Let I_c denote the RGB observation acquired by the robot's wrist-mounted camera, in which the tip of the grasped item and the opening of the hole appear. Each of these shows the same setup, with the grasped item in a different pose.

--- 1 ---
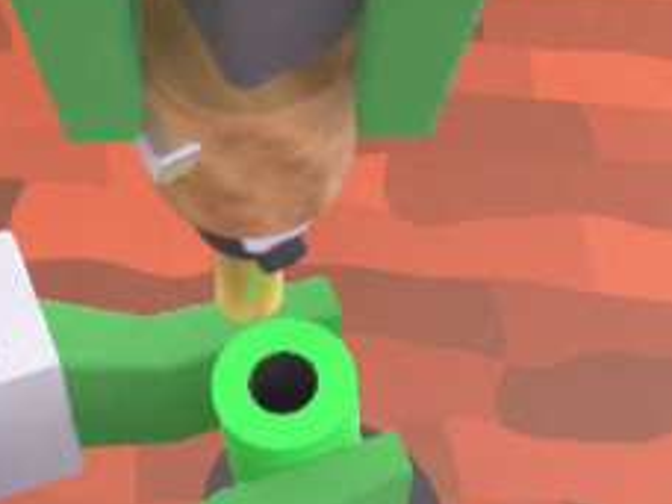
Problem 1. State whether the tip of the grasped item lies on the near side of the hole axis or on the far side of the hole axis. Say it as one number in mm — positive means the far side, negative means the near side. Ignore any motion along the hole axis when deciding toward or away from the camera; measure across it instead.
0.4

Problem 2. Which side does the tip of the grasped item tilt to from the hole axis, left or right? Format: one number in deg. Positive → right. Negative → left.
-4

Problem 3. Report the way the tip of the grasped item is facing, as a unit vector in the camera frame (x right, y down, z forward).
[0.04, 0.25, 0.97]

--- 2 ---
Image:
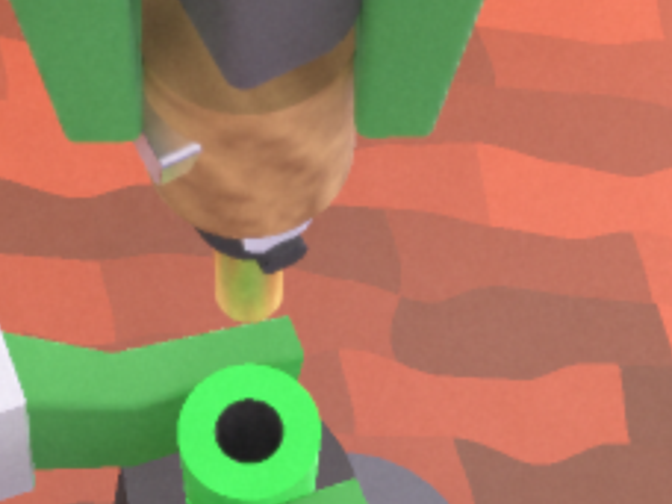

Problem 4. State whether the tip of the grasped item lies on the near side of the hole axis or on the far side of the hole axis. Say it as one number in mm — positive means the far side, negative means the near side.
5.7

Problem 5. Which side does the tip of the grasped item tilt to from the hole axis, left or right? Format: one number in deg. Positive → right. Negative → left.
0

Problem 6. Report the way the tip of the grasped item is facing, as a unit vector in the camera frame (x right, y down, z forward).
[0.04, 0.25, 0.97]

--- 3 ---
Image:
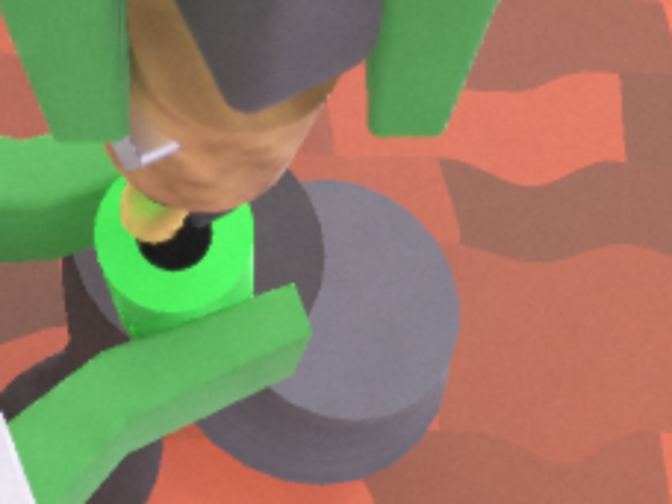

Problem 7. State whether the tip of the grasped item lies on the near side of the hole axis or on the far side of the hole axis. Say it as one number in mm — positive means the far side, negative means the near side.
2.2

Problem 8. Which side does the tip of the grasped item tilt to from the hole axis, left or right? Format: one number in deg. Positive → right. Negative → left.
-11

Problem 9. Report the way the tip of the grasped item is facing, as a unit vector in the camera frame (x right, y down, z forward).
[-0.15, 0.06, 0.99]

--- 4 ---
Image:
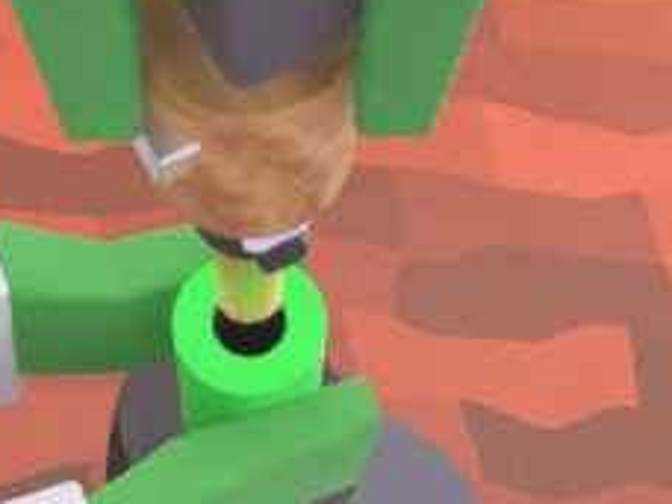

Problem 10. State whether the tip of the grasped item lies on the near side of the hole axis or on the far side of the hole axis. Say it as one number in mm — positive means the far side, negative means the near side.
0.0

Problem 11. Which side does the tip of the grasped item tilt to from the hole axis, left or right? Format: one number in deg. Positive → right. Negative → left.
0

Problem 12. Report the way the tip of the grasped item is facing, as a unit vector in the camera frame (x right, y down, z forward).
[0.04, 0.25, 0.97]

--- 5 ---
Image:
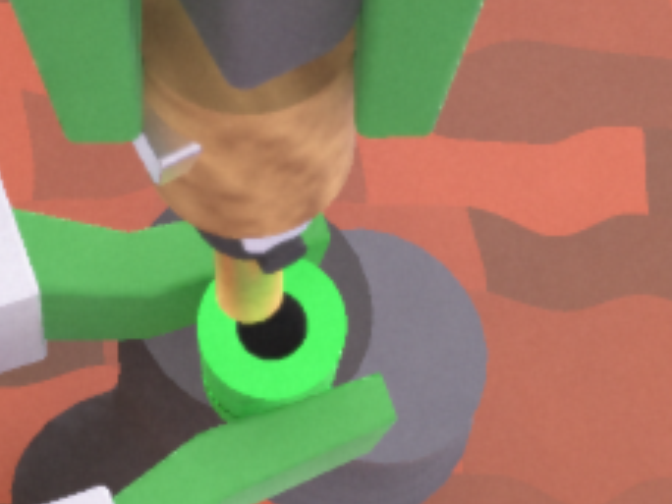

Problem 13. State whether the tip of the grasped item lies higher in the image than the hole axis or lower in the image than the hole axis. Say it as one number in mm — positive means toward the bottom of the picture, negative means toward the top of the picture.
-0.1

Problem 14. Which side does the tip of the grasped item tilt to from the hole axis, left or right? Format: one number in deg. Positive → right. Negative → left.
0

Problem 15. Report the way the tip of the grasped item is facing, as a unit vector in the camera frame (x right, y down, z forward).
[0.04, 0.25, 0.97]

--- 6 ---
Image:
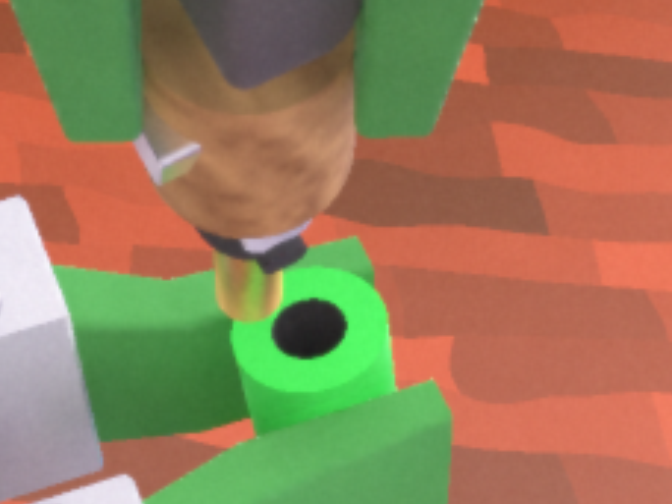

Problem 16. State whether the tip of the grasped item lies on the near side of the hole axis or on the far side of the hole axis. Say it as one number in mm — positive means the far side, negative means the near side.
0.9

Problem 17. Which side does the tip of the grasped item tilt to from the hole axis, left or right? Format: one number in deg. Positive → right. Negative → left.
-6

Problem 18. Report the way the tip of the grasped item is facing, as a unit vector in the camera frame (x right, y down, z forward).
[0.04, 0.25, 0.97]

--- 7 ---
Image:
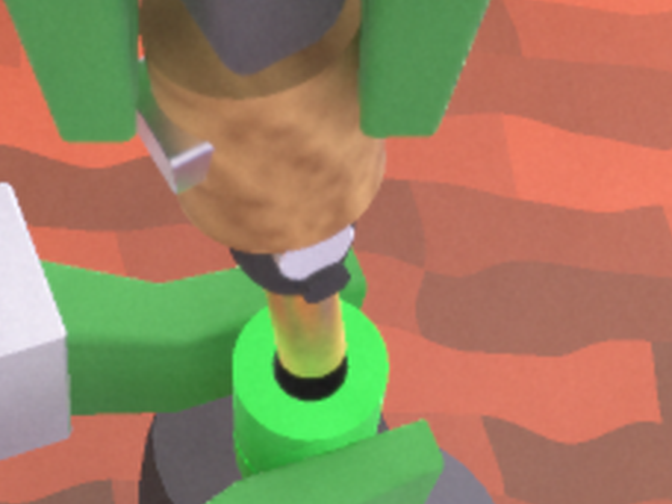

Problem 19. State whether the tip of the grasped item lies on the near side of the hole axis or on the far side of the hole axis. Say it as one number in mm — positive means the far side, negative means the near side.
-1.3

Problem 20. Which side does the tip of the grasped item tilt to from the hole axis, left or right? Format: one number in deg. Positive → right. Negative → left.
8

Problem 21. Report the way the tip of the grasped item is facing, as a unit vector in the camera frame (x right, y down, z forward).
[0.17, 0.38, 0.91]

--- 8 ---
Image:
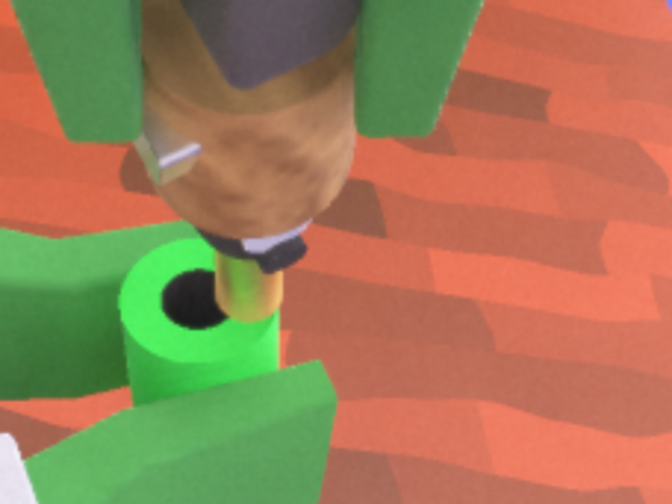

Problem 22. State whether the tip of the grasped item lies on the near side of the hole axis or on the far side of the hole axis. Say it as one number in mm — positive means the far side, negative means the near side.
-0.9

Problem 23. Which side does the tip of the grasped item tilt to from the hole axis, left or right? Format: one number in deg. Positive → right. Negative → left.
0

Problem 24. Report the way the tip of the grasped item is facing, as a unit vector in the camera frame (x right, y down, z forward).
[0.04, 0.25, 0.97]
